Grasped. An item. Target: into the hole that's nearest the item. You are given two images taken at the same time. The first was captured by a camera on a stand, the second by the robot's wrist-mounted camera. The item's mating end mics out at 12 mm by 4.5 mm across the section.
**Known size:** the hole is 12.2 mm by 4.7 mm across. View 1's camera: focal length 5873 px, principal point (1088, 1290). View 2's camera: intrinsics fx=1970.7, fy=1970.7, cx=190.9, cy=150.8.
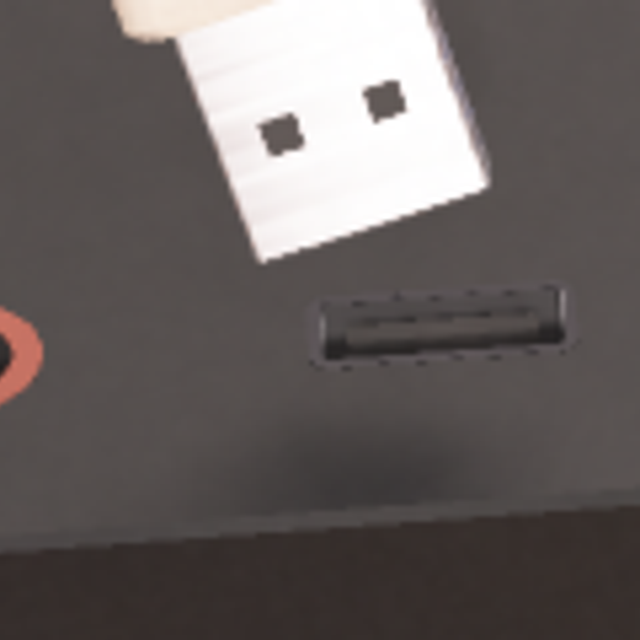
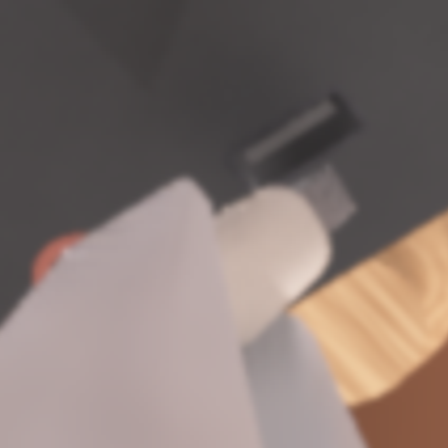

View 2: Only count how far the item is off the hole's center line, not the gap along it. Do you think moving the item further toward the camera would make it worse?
No
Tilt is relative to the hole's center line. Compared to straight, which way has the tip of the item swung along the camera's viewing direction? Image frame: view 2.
Away from the camera
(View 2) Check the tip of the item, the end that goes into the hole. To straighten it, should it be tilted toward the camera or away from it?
Toward the camera
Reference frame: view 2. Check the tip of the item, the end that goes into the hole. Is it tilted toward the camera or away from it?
Away from it
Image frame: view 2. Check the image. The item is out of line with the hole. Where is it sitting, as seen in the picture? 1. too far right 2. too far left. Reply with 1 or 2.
2
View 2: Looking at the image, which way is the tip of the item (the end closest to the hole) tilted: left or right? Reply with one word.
right
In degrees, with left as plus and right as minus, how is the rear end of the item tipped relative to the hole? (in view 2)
+22.7°
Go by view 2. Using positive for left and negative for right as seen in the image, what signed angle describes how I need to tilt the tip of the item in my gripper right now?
22.7°
